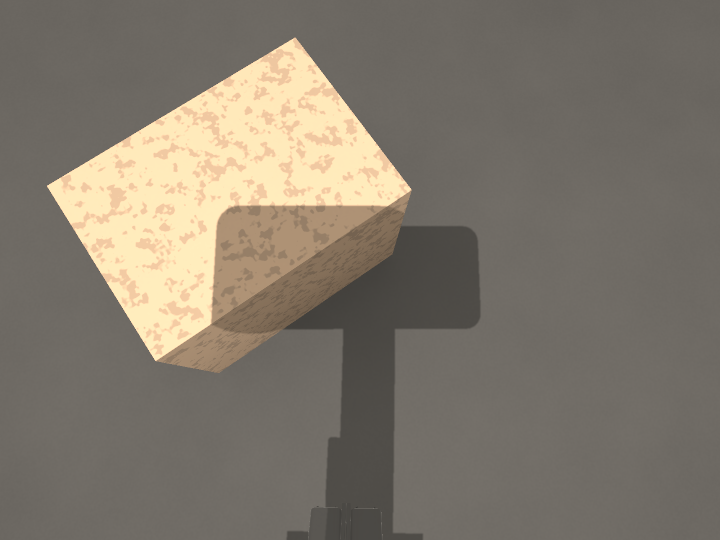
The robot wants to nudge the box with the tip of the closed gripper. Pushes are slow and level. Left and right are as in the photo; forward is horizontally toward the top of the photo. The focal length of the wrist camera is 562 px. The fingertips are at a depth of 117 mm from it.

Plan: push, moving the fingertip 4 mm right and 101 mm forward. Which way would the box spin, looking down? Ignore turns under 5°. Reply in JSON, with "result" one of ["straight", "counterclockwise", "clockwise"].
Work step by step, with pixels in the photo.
The push goes from (345, 533) to (362, 92).
In the photo, it goes mostly up.
The center of mass is at (252, 226). Projected to the push's height, it's at (237, 200).
The push's line passes right of the center of mass.
Pushing up, right of the center of mass, turns it counterclockwise.
Answer: {"result": "counterclockwise"}

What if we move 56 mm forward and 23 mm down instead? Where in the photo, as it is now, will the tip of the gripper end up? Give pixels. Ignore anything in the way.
(347, 289)

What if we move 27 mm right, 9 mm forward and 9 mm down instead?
(462, 482)
